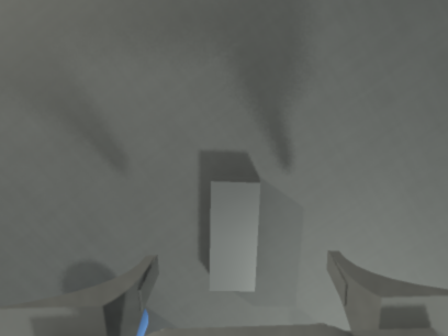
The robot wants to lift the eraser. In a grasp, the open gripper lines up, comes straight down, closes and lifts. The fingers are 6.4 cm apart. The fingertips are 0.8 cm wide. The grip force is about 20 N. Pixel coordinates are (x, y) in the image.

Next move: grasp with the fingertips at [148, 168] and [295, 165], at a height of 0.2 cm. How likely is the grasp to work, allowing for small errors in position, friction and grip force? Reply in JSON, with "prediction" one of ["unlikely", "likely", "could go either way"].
{"prediction": "could go either way"}
